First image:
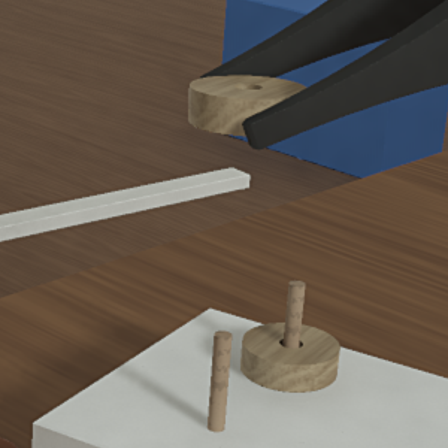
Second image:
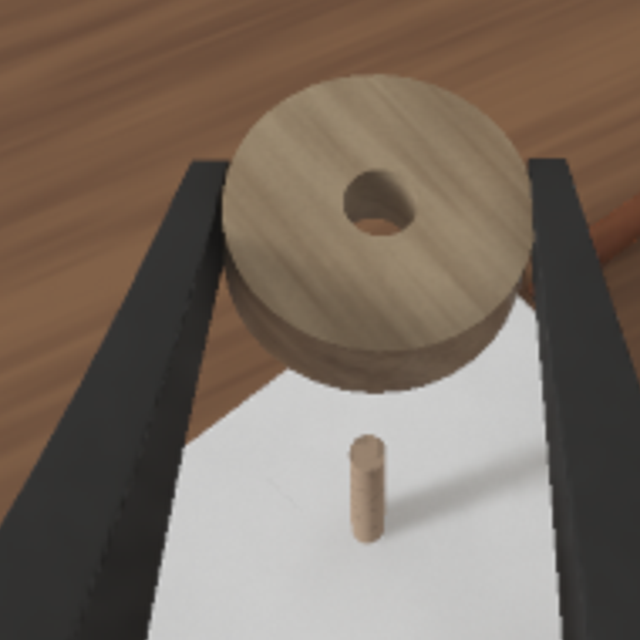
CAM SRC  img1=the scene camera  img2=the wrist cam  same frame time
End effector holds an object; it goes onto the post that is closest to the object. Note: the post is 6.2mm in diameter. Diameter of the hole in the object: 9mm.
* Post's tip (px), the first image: (223, 334)
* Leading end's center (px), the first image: (246, 123)
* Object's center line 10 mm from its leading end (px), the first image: (248, 91)
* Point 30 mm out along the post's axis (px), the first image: (229, 251)
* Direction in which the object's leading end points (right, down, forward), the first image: [-0.03, 0.93, 0.37]
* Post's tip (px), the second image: (367, 452)
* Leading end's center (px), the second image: (374, 250)
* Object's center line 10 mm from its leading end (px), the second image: (379, 208)
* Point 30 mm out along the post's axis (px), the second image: (367, 375)
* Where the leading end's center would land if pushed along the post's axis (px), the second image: (372, 469)
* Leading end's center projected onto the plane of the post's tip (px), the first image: (229, 332)
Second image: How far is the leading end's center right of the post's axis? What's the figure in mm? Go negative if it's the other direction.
0.8
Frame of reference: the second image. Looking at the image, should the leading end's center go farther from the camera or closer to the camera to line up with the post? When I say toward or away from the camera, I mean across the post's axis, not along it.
Farther
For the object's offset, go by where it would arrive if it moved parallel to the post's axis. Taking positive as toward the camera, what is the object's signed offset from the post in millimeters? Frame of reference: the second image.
+2.8 mm
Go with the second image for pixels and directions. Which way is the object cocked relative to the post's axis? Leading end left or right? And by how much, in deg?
Left, 3.7°
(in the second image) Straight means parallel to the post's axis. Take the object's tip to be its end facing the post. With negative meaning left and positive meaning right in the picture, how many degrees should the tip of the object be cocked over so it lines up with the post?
3.7°
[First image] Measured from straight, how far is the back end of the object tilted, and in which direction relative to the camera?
3.3°, away from the camera
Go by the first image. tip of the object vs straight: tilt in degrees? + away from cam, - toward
-3.3°
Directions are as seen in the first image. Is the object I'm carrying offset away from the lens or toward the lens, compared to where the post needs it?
It's offset away from the lens.
